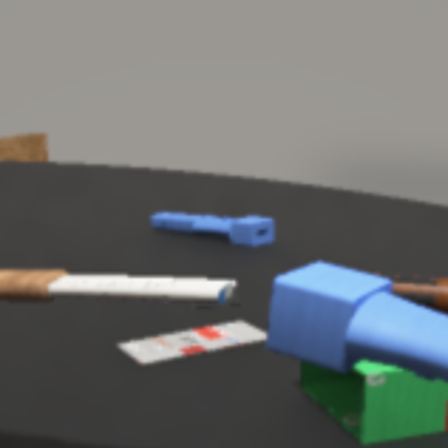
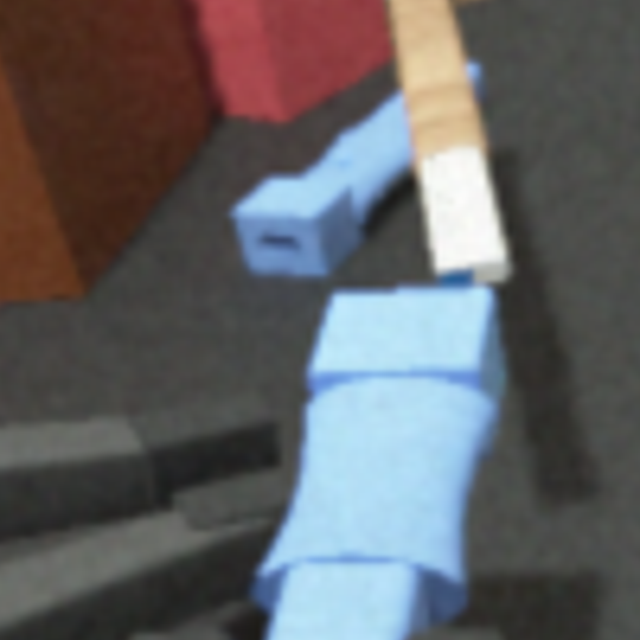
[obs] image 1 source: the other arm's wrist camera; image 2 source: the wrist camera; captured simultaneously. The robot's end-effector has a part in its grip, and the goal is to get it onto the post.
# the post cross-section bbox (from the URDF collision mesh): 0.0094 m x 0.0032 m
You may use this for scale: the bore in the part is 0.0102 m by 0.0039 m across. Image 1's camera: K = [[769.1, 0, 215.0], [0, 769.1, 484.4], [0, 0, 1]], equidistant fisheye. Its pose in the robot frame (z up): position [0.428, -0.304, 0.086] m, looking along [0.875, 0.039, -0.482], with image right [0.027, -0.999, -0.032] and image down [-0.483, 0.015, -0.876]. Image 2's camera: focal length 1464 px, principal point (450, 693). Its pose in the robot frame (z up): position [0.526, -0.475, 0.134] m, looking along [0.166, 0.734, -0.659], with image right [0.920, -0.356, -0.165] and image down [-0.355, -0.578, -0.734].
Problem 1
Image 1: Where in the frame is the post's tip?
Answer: (225, 292)
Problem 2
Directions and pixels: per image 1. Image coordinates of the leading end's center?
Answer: (293, 303)
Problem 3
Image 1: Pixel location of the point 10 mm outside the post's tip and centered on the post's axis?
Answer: (273, 295)
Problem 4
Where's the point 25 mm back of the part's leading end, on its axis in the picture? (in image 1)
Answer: (418, 339)
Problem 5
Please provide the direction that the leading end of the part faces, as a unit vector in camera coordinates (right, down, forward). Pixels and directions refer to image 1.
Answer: [-0.85, -0.33, 0.41]
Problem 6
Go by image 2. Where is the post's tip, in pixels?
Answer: (473, 274)
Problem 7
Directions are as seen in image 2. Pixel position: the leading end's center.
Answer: (420, 337)
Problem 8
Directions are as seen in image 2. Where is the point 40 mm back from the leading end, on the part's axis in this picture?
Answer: (365, 564)
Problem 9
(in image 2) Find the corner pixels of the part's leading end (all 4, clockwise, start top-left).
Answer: (331, 294), (492, 287), (505, 379), (353, 384)
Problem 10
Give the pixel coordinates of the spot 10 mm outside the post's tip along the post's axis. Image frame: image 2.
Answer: (480, 308)
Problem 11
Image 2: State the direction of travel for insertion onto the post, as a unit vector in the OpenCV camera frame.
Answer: [-0.08, -0.66, 0.75]
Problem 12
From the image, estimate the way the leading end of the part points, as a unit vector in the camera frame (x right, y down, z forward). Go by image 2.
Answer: [0.13, -0.76, 0.63]
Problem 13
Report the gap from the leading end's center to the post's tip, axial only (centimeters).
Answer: 1.60 cm
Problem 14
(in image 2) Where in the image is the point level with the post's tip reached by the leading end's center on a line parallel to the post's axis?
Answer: (413, 280)
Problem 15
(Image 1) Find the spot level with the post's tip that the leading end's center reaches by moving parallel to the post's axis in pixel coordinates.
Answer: (212, 298)
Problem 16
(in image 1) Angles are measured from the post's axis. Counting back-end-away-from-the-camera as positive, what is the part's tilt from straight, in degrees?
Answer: -11 degrees
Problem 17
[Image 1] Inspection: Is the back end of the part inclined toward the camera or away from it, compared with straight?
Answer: The back end is inclined 11° toward the camera.
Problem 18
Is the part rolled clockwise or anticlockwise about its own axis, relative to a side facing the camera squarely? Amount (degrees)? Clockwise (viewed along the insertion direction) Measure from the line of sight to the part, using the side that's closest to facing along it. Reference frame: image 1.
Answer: anticlockwise, 18 degrees
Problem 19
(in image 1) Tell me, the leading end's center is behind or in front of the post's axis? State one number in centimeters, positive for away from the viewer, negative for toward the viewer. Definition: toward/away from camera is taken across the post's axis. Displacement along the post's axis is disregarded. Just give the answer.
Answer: -0.79
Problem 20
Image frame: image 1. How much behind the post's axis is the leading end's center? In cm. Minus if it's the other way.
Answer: -0.79
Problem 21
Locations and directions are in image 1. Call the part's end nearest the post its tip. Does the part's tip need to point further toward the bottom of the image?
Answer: Yes
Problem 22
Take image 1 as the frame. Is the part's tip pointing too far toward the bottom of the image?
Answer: No
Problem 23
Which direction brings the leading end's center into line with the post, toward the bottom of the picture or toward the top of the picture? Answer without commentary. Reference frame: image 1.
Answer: up
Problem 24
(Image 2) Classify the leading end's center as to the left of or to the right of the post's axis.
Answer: left
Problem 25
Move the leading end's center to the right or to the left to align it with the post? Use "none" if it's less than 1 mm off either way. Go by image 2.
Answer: right
